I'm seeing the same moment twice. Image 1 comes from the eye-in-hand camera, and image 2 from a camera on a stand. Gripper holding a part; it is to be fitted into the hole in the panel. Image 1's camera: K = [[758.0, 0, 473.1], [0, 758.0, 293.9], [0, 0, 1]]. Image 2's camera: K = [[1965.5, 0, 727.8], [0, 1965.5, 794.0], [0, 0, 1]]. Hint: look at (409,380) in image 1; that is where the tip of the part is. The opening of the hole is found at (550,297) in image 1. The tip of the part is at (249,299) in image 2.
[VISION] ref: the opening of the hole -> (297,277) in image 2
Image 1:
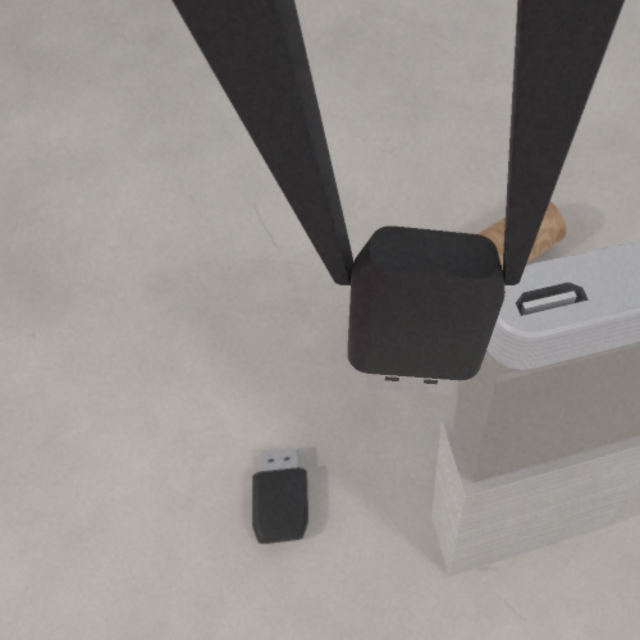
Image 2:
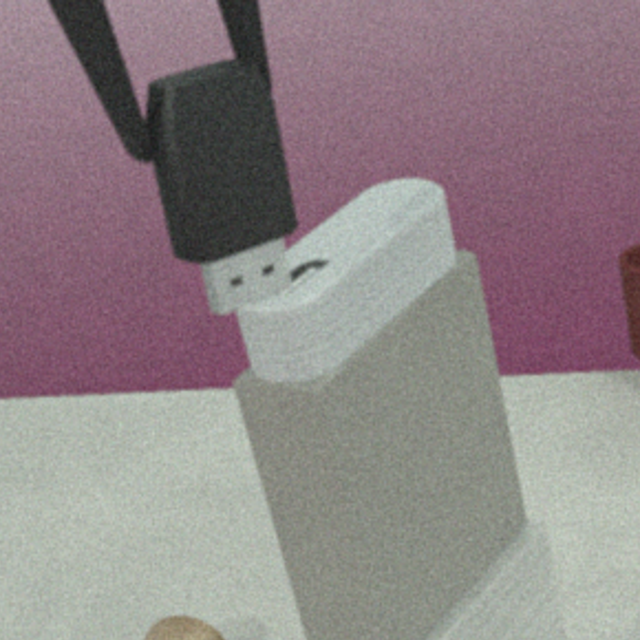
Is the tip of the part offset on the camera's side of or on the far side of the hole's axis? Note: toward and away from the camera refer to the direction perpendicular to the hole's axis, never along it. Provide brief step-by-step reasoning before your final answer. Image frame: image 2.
Image 2: tip at (249,299), hole at (297,277)
Image 1: tip at (409,380), hole at (550,297)
Let g be the gap along the axis, d the offset away from image 2's camera, and s the offset to the right in image 2
s ≈ -8.6 mm
In image 2 it looks -1.9 mm out along the axis: 0.93 g + 0.38 d = -1.9
In image 1 it looks -19.8 mm out along the axis: 0.57 g + 0.79 d - 0.22 s = -19.8
Solving: g = 13.0 mm, d = -36.8 mm
=> Camera's side
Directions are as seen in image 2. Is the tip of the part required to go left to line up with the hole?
No
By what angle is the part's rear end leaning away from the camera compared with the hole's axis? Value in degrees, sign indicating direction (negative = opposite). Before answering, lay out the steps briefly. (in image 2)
If it were straight, the part would be seen about 67° from end-on
It's seen about 72° from end-on
Its rear end leans 72 - 67 = 5° away from the camera, so its tip points towards the camera
=> 5
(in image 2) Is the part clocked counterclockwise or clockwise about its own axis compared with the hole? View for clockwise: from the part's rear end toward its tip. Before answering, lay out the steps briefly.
Across its tip, its midline runs from (213,313) to (284,286)
Matched to the hole, that would run from (223,315) to (274,284)
So it's rolled about 18° clockwise
=> Clockwise
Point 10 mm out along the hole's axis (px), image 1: (559,268)
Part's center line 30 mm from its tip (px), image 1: (430,273)
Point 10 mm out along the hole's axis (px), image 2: (283,223)
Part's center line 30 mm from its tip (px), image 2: (208,106)
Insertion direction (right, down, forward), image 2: [0.10, 0.77, 0.63]
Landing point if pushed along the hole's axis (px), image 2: (269,374)
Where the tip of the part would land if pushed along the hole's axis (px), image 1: (409,413)
